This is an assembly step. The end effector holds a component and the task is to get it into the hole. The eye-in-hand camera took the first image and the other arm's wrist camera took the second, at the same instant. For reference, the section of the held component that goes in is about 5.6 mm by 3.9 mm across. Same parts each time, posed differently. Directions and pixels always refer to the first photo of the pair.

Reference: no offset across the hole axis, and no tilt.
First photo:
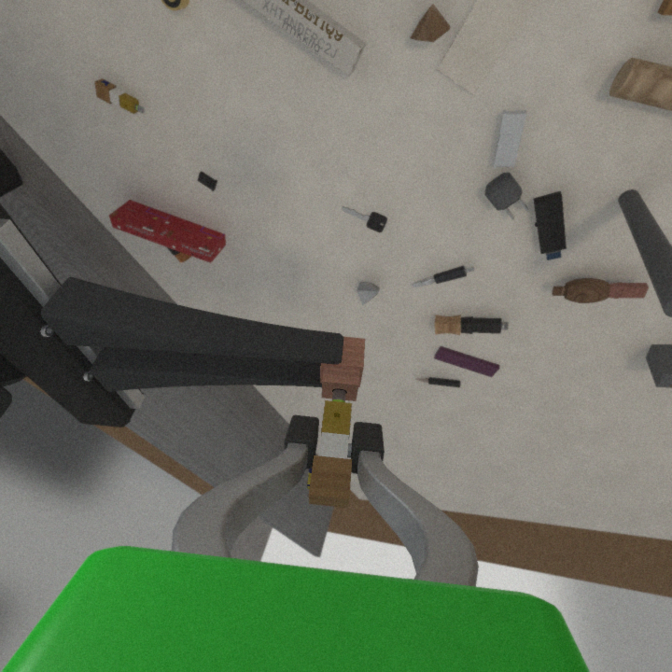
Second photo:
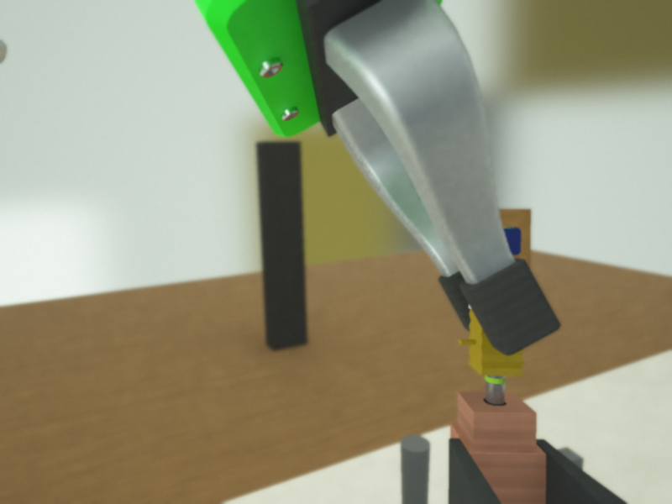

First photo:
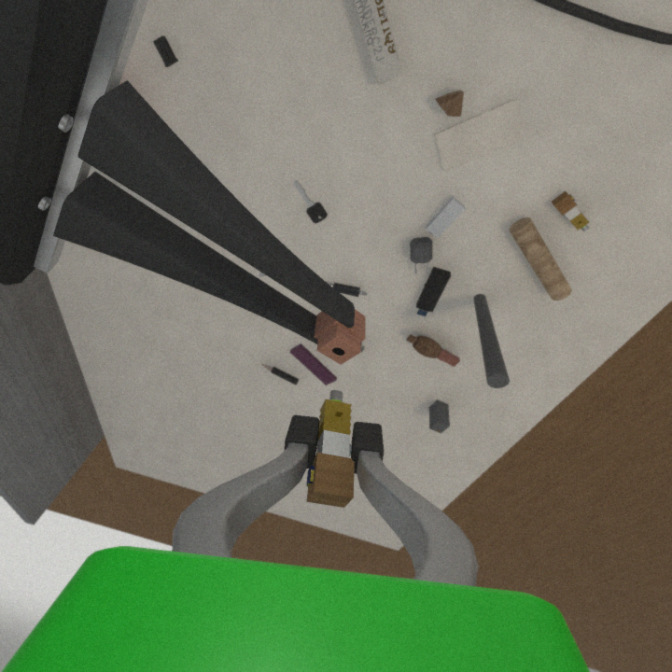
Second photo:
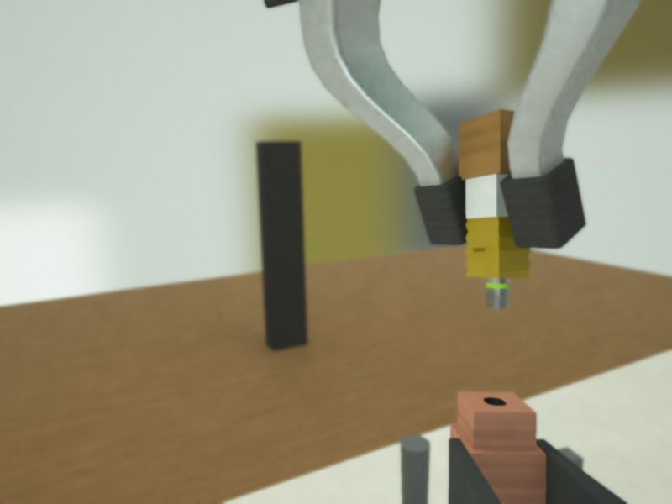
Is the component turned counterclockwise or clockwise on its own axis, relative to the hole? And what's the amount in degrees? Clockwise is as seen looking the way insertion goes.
26° counterclockwise

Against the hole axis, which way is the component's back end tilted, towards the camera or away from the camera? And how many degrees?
1° towards

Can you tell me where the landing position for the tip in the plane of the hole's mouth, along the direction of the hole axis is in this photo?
(339, 353)
